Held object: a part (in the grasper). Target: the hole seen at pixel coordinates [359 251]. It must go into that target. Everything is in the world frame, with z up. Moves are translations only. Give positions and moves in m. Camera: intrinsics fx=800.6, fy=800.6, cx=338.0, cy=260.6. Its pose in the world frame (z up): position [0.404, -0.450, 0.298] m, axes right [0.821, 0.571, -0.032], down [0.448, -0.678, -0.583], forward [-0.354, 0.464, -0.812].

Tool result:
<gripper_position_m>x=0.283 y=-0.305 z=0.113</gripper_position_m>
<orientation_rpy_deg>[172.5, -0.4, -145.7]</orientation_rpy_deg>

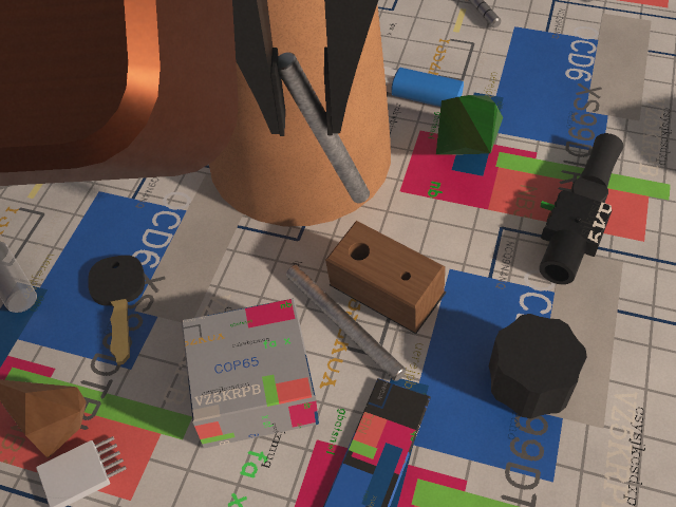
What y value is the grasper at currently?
-0.305 m
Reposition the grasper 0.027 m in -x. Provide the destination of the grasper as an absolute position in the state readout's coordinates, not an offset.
x=0.256 y=-0.305 z=0.113
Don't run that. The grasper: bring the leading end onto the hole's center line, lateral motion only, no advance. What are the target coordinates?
x=0.275 y=-0.301 z=0.113
